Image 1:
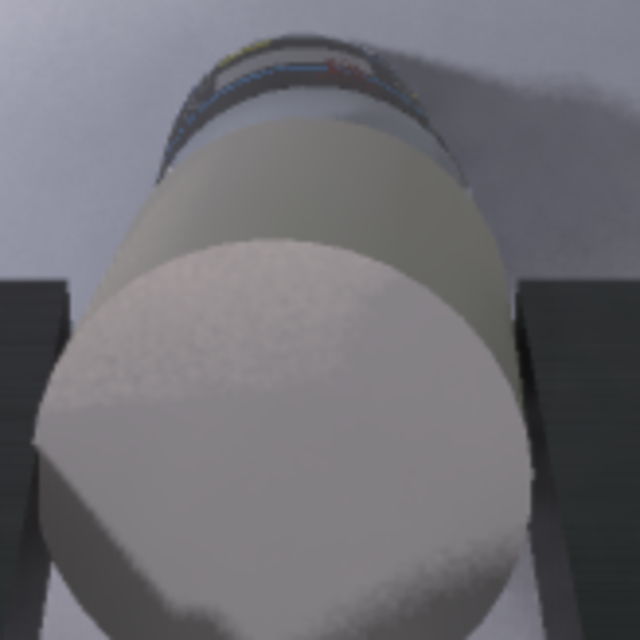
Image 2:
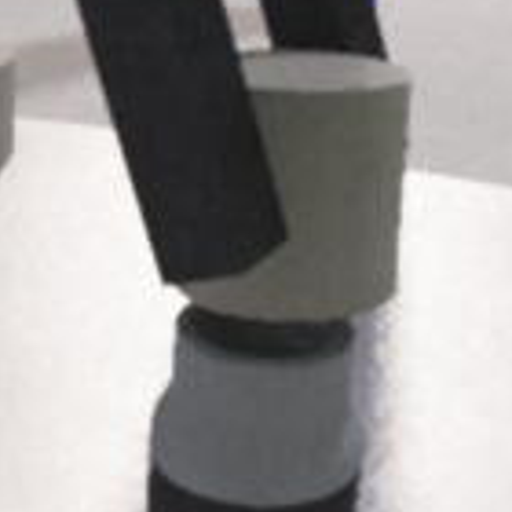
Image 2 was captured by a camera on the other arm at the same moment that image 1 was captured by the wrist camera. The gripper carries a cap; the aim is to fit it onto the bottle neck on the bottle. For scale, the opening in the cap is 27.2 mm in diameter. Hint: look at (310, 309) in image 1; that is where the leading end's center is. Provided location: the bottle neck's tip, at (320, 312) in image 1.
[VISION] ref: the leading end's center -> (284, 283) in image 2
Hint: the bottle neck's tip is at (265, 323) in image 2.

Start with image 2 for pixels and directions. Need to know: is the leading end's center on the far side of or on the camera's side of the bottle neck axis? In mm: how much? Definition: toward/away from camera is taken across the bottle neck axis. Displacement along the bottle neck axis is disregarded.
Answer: 0 mm
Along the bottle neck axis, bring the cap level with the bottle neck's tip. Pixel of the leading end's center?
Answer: (281, 323)
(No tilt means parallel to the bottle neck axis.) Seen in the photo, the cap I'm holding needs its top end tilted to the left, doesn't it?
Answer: No
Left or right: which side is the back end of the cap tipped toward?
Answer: Left
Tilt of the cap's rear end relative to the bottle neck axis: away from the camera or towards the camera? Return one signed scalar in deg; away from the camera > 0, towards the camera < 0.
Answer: 7
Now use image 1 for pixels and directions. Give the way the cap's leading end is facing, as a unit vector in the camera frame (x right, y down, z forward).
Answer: [0.07, -0.18, 0.98]
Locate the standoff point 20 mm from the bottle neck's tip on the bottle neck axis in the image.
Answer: (330, 385)
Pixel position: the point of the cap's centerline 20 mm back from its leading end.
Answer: (292, 408)
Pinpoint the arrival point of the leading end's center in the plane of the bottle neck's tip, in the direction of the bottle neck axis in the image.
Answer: (307, 289)
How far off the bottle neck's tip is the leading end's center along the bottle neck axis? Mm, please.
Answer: 6 mm
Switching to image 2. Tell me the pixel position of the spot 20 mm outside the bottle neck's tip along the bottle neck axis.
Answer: (276, 195)
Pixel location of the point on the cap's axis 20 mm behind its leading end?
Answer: (290, 148)
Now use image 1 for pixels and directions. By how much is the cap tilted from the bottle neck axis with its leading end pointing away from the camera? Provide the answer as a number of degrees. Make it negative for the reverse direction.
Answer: -4
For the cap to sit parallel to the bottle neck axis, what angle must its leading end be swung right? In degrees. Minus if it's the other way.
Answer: -6
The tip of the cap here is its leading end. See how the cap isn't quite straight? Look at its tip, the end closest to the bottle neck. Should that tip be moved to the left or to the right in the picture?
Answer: Left
